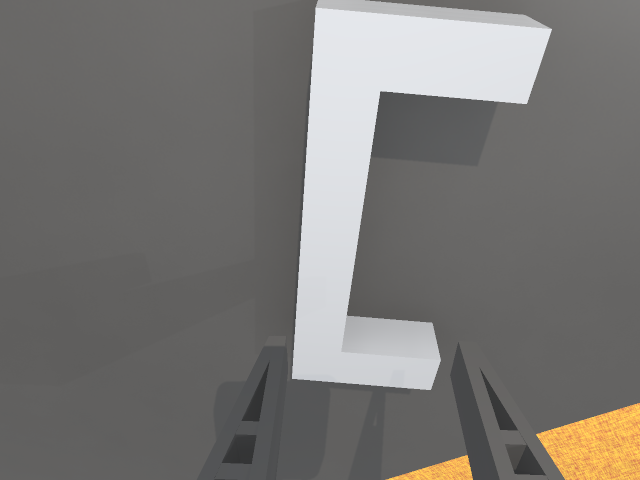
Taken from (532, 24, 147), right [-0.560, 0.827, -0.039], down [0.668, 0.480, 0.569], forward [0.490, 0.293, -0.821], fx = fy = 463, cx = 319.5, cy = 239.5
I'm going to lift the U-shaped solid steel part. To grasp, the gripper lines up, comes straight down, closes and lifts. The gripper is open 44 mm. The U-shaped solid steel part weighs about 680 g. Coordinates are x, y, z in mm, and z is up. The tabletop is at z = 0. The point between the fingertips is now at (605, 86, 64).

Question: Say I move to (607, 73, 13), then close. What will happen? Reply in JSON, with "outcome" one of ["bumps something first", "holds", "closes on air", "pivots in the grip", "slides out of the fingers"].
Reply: {"outcome": "holds"}

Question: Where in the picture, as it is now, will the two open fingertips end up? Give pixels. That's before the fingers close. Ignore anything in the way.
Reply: (266, 228) and (392, 231)

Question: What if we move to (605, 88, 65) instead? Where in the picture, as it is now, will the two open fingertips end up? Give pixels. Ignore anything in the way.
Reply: (294, 360) and (461, 365)
